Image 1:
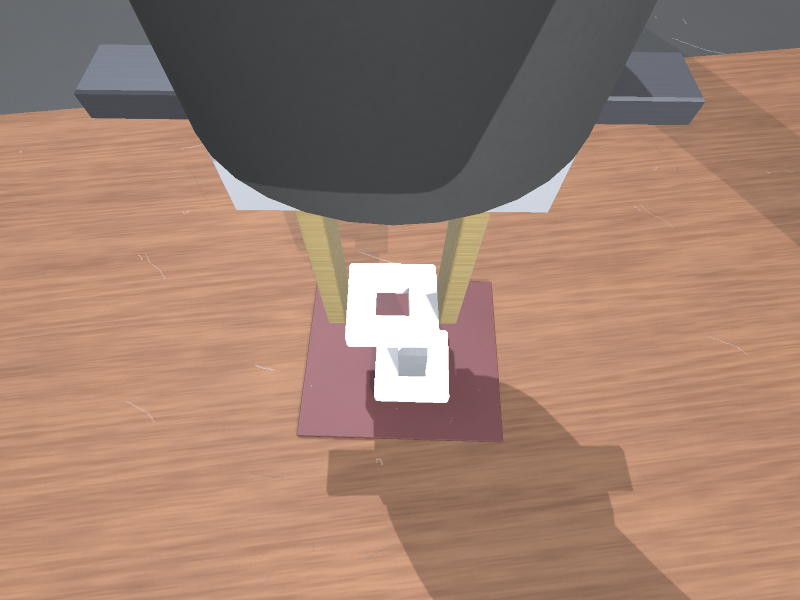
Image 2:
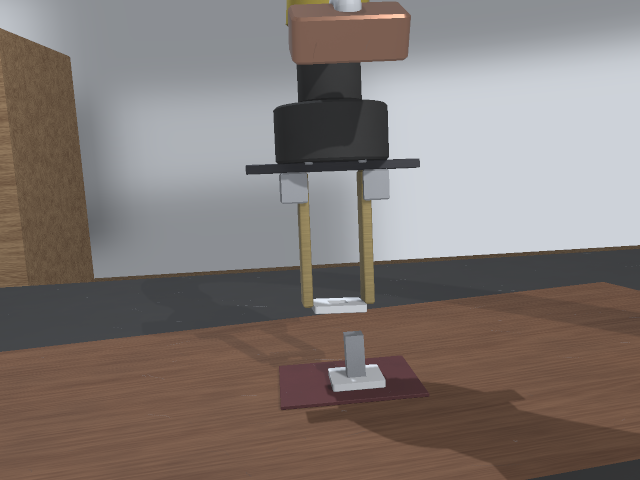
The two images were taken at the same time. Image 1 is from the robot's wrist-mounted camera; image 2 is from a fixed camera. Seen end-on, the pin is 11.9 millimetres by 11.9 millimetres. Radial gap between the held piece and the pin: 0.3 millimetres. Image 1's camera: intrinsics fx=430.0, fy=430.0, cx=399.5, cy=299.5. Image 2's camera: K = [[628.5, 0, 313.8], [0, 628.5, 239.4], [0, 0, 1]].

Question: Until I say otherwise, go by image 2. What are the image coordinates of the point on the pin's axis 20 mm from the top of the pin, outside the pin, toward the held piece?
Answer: x=351, y=303

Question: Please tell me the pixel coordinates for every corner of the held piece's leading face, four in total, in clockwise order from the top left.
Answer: x=310, y=305, x=358, y=304, x=367, y=312, x=315, y=314

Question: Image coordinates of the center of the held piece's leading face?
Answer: x=337, y=308

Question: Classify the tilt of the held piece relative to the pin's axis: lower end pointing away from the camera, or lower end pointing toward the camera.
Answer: Toward

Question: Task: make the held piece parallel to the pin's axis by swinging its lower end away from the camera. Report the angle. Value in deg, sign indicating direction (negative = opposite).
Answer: 3

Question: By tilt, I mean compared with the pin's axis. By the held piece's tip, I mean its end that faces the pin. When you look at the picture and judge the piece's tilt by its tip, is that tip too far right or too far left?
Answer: The tip is too far left.

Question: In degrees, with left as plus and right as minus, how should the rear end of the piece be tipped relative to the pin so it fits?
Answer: +3°

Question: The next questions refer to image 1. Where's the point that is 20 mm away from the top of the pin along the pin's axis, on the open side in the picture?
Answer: x=413, y=321

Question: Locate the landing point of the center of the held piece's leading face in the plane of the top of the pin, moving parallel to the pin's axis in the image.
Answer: x=393, y=323

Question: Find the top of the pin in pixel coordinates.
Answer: x=413, y=341

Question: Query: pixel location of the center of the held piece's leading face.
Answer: x=392, y=307

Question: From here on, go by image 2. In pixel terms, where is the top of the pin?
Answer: x=353, y=333

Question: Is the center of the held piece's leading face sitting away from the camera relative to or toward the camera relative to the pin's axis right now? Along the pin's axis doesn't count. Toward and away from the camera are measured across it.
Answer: Away

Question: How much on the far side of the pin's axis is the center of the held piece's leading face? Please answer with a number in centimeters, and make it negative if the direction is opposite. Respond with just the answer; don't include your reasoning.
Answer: 0.71

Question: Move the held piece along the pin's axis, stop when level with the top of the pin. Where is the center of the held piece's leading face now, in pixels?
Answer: x=339, y=331
